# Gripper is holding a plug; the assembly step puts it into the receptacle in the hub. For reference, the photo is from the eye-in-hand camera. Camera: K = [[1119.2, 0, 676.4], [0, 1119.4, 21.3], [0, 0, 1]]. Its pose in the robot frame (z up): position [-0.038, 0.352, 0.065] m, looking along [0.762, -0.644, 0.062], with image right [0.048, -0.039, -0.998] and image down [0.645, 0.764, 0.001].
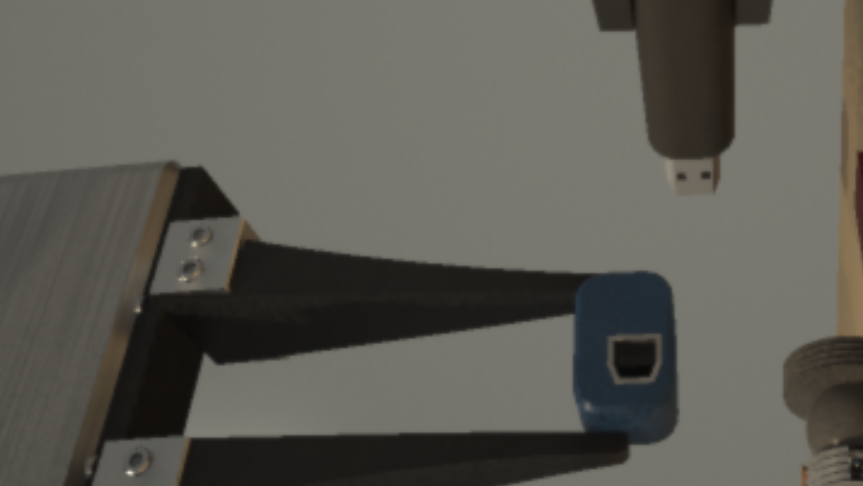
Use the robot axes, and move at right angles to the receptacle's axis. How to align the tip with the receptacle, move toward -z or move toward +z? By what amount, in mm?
+z, 13.0 mm

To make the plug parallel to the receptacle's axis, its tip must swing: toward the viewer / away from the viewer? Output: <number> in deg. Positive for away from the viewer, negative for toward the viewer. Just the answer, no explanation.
-1

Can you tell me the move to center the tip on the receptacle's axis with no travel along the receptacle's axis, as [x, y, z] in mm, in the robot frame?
[-0.2, 1.1, 13.0]

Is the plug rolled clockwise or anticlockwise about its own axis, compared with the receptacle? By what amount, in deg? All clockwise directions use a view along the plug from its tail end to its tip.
0°

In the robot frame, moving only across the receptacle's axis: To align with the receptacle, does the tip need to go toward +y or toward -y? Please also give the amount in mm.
+y, 1.1 mm

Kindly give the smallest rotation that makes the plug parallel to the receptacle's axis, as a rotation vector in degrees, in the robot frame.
[0, 0, 1]

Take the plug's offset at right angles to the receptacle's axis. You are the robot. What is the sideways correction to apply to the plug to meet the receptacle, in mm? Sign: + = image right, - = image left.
-13.1 mm

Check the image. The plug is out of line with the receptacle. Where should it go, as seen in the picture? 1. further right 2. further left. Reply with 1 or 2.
2
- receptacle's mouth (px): [634, 358]
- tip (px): [693, 174]
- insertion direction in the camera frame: [0.04, 0.65, 0.76]
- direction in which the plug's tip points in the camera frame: [0.04, 0.63, 0.78]
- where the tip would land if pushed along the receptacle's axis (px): [701, 354]
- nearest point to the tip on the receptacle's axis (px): [606, 179]
